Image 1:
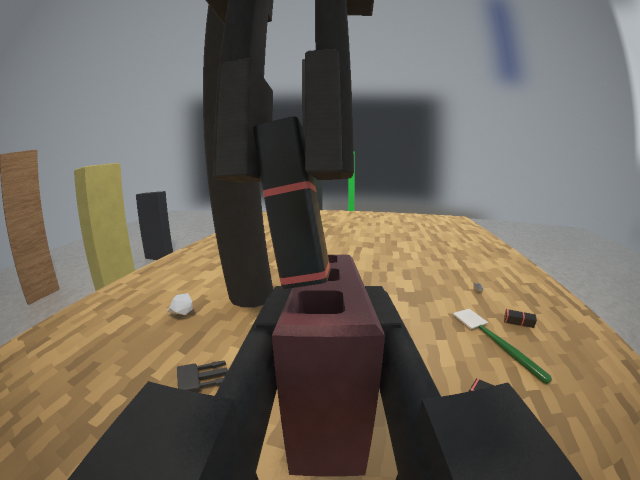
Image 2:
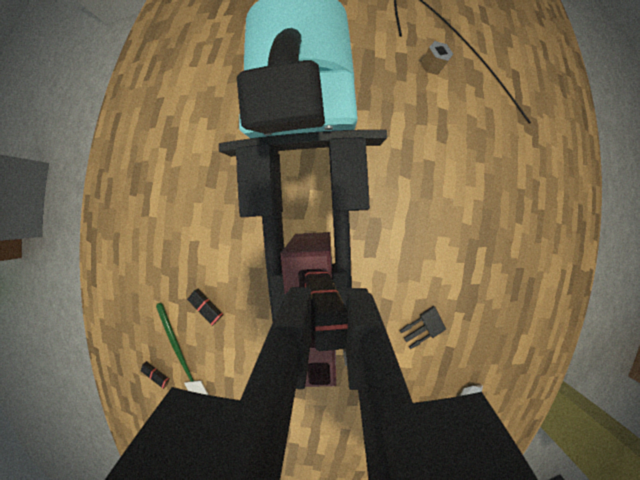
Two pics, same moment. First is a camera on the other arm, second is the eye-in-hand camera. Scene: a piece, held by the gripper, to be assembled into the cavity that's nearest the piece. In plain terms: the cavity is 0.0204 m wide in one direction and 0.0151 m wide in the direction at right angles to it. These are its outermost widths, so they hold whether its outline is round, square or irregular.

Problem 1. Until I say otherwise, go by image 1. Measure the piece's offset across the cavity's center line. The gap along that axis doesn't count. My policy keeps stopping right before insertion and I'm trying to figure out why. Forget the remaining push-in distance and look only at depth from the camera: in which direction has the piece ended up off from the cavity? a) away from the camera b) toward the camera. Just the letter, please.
b
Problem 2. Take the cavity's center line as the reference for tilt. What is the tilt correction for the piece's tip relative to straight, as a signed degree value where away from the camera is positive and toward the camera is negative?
+3°
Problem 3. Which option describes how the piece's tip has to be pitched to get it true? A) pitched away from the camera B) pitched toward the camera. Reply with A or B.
A
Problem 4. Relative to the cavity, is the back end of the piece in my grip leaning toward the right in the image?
No
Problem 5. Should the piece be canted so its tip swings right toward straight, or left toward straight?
Left
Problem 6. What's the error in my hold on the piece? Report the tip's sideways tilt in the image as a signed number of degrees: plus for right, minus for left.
10°
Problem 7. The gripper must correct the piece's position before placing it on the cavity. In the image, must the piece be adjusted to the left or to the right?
To the right
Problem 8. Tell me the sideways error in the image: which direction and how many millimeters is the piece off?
Left, 3.5 mm
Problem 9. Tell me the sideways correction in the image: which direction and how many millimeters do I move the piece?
Right, 3.5 mm
